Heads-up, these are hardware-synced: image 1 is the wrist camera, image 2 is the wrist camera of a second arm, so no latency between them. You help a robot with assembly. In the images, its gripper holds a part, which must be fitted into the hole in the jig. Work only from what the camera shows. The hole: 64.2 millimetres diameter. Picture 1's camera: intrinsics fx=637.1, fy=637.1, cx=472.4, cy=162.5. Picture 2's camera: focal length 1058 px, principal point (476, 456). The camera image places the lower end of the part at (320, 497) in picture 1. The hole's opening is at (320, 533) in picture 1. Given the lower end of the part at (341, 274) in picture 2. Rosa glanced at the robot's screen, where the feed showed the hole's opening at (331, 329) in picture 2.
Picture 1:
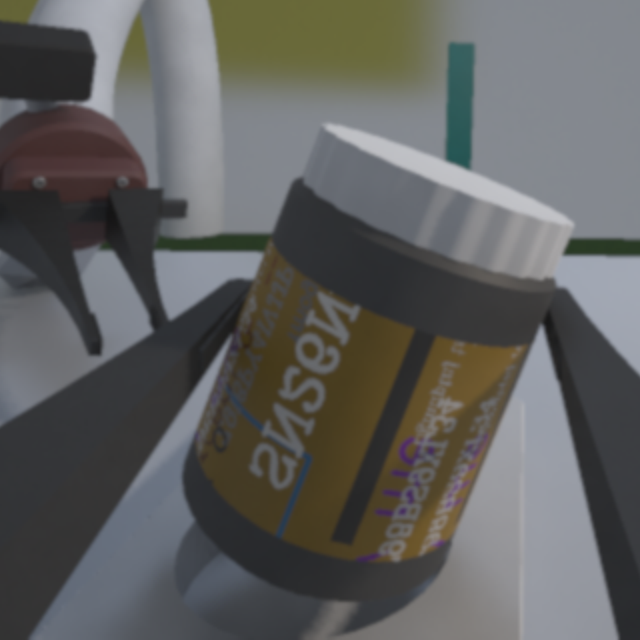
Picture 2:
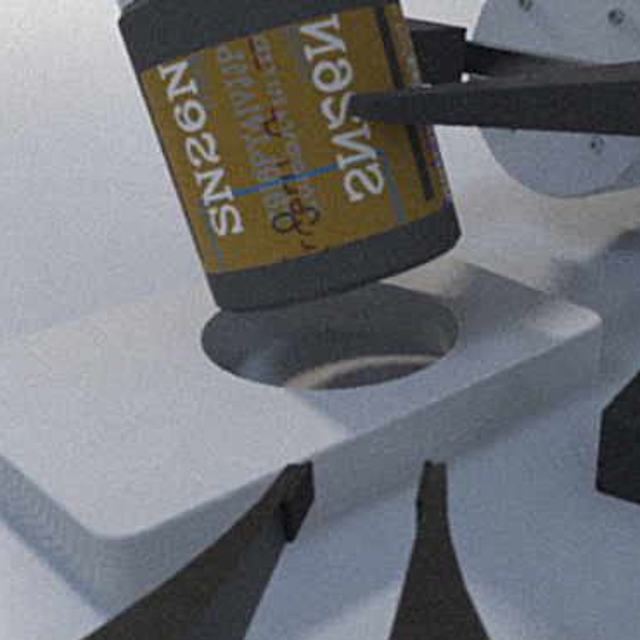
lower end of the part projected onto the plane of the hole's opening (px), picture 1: (319, 548)
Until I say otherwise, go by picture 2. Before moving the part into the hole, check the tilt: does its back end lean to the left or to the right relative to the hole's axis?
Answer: left
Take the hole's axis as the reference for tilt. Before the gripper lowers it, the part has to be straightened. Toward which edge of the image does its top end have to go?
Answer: Right
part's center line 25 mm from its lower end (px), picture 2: (310, 174)
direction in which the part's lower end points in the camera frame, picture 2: [0.26, 0.91, 0.32]
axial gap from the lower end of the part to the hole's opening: 12.6 mm
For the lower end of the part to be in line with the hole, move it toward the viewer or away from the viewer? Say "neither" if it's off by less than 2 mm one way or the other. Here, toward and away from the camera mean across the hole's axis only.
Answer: toward
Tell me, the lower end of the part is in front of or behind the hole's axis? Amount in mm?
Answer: 4.5 mm behind
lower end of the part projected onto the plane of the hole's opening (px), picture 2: (344, 321)
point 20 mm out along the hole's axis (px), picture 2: (326, 253)
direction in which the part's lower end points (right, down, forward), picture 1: [-0.37, 0.93, 0.05]
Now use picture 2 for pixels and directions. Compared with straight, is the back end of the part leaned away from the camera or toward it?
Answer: Away from the camera
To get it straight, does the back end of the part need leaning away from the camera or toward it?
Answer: Toward the camera
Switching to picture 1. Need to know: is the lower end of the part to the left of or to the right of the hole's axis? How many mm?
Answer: 0.1 mm left
